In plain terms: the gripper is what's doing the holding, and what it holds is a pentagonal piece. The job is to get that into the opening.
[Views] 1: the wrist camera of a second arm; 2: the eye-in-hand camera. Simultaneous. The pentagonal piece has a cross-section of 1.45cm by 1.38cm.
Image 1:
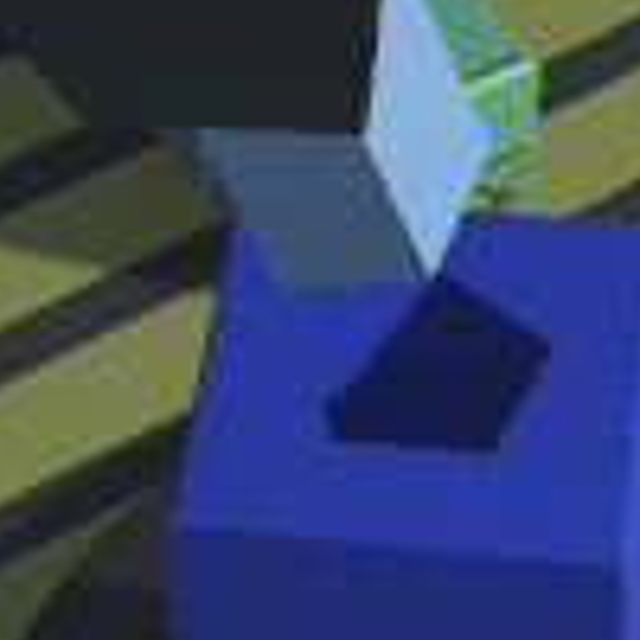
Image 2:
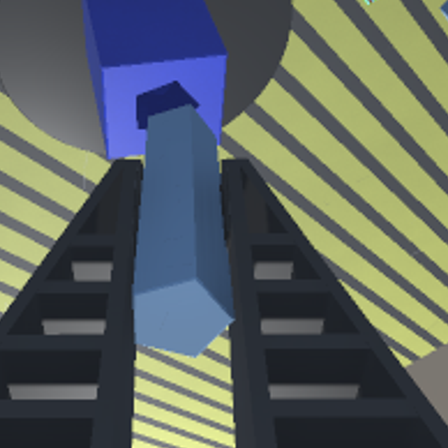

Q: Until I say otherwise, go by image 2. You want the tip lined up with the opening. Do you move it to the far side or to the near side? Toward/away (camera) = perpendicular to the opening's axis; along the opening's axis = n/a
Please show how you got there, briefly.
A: Image 2: tip at (178, 135), opening at (165, 109)
Image 1: tip at (367, 194), opening at (424, 365)
Let g be the gap along the axis, d the offset away from image 2's camera, and s the offset to the right in image 2
s ≈ 1.1 mm
In image 2 it looks 6.0 mm out along the axis: 0.64 g + 0.77 d = 6.0
In image 1 it looks -3.2 mm across the axis (right is positive): 0.99 d - 0.12 s = -3.2
Solving: g = 13.1 mm, d = -3.1 mm
Final answer: Far side

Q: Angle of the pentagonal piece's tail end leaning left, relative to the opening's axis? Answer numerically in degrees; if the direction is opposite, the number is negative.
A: 8

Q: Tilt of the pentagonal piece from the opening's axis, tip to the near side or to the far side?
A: Far side

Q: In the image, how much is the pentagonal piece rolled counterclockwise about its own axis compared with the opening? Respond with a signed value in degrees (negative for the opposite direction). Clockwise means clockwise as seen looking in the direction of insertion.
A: 0
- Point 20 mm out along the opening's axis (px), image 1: (424, 116)
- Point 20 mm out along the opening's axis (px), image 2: (184, 170)
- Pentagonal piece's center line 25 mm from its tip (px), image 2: (178, 200)
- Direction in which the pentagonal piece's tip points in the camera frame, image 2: [0.01, -0.50, 0.87]
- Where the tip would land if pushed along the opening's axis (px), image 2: (166, 97)
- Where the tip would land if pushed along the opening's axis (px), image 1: (369, 356)
